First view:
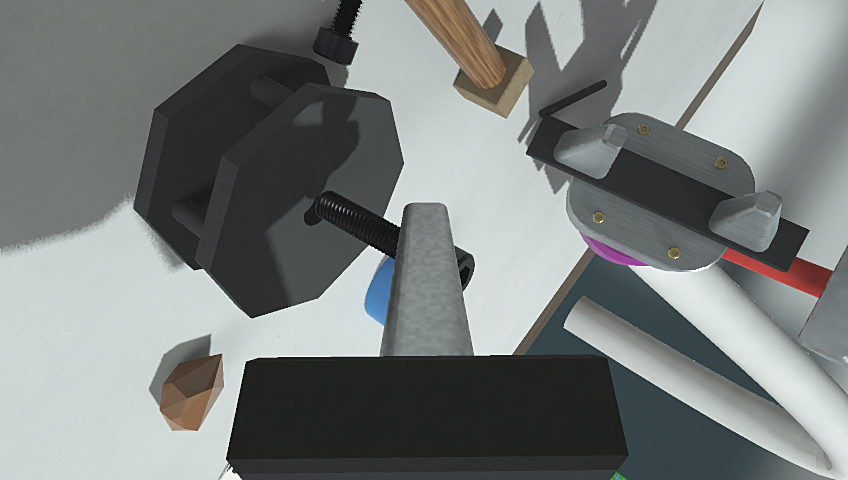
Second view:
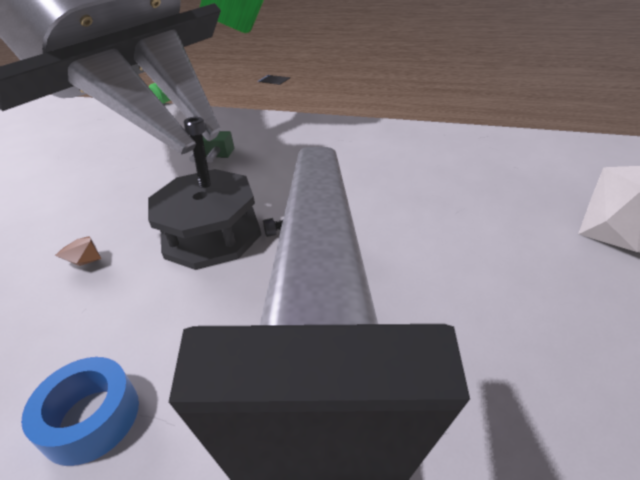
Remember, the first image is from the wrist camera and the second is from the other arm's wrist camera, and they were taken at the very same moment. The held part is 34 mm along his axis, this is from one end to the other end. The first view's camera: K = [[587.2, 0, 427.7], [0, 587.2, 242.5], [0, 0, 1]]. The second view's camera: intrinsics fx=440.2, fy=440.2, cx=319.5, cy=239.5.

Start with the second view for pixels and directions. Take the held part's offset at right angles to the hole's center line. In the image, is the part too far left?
No
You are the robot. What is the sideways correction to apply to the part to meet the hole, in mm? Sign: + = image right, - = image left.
-3.8 mm
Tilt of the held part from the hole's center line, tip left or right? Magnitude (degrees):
left, 5°
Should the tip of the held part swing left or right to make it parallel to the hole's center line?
right
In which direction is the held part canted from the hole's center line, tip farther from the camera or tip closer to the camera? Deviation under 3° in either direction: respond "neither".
neither
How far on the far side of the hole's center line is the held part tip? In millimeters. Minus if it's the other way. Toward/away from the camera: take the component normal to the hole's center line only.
2.8
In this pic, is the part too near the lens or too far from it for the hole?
Too far
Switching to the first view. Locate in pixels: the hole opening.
[317, 210]
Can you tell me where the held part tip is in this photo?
[324, 203]
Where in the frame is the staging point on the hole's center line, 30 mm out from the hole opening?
[427, 284]
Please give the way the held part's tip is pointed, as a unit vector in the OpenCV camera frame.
[-0.79, -0.42, 0.45]
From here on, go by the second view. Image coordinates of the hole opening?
[199, 195]
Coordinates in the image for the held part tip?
[205, 185]
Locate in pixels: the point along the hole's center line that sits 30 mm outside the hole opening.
[183, 140]
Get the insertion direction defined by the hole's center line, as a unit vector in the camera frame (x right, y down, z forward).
[0.08, 0.78, 0.63]
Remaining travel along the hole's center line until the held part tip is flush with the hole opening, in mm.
3.4 mm
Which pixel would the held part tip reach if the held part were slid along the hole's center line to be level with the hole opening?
[206, 191]
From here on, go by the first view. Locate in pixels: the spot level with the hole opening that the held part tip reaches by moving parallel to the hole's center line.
[313, 195]
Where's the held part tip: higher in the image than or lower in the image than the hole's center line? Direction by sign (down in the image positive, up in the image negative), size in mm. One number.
-2.1
